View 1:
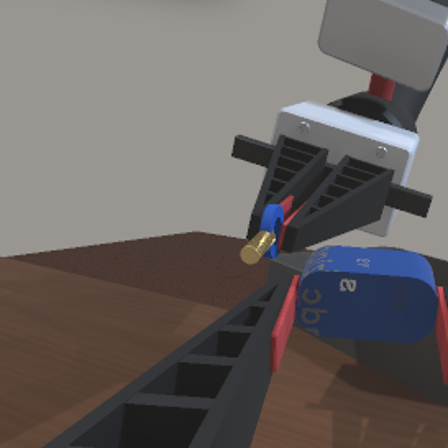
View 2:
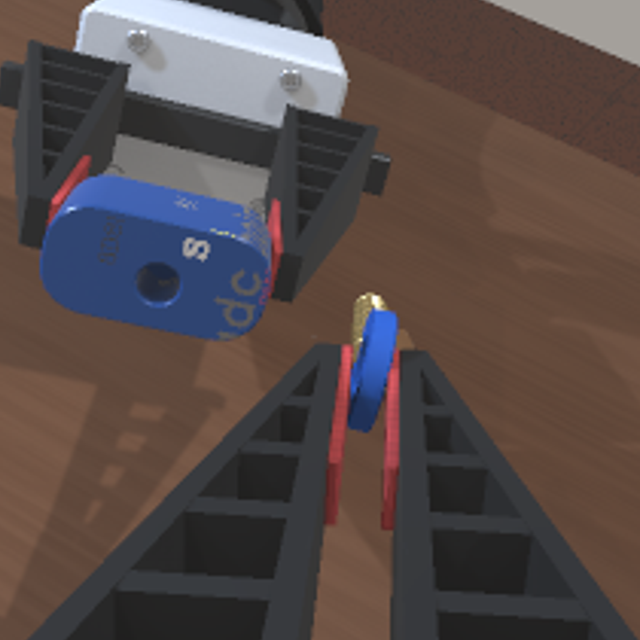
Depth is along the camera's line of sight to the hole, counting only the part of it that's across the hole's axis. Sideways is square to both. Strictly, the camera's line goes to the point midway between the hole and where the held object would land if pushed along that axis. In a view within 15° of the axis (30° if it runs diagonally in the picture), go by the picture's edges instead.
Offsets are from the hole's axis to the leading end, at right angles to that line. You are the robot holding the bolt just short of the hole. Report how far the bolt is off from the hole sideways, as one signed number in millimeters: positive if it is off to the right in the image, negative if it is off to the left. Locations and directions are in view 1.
-29.9 mm
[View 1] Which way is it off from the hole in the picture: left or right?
Left
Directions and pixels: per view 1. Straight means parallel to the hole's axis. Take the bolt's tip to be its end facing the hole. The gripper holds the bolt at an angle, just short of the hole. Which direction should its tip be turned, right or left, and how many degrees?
Right, 5.1 degrees
